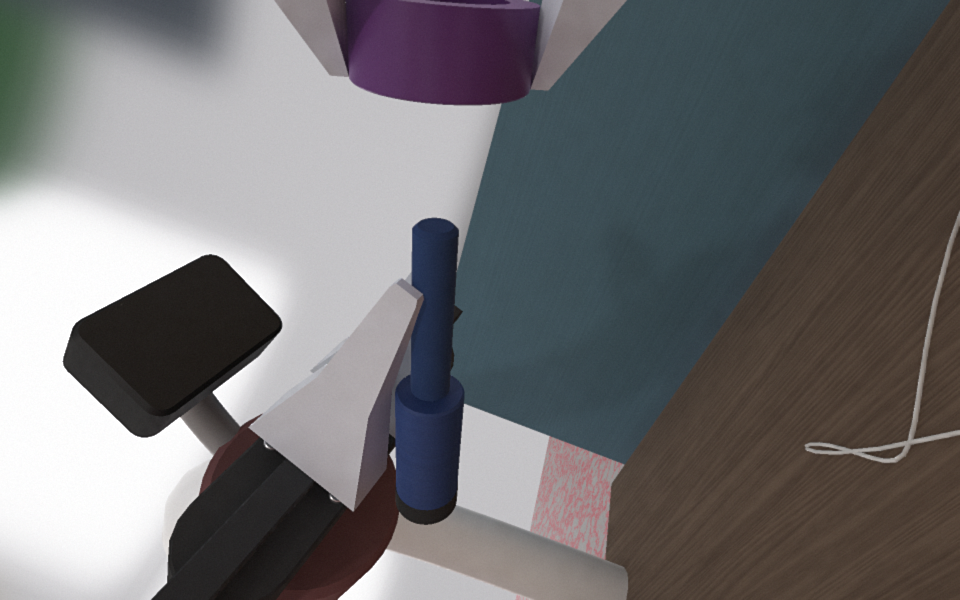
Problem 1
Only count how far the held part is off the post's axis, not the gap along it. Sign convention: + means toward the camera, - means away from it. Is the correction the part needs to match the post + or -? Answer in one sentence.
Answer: The correction is -.

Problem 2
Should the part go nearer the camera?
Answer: No
